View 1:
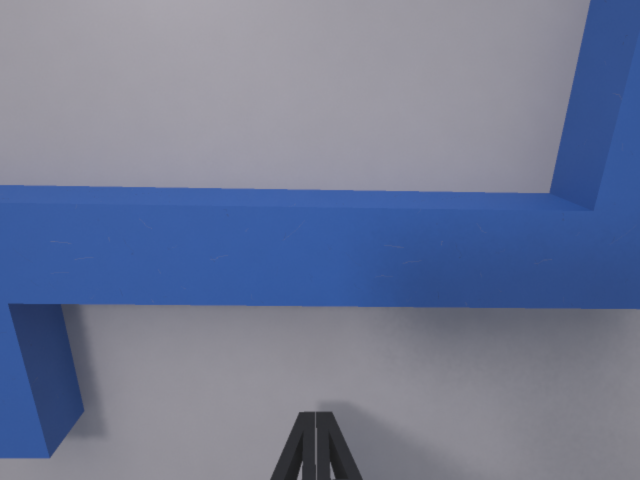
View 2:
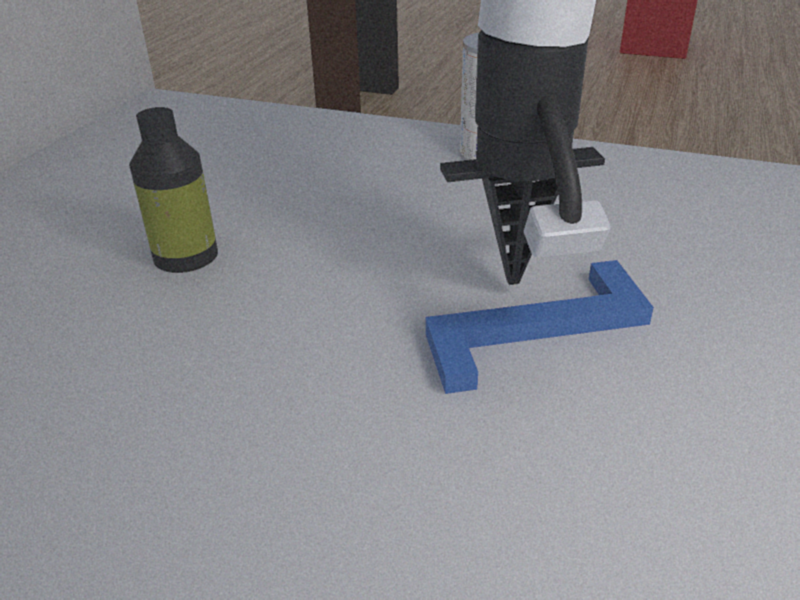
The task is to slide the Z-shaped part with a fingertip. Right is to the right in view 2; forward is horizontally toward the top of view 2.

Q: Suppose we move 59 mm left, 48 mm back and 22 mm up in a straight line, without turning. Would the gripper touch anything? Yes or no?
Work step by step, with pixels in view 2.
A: Path of the gripper's tip: (512, 282) to (441, 296)
Height above the table: 12 mm to 34 mm
Nothing is in the way.
Answer: No
